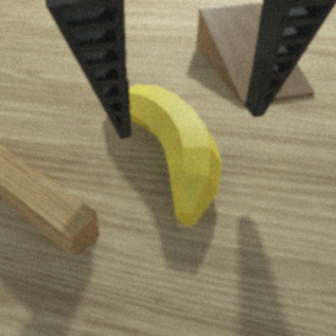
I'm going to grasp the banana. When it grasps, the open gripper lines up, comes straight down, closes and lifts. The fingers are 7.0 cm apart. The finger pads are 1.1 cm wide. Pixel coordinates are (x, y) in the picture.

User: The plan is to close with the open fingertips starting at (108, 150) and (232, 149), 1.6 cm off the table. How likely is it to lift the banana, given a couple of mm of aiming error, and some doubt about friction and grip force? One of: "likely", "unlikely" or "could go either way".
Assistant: could go either way
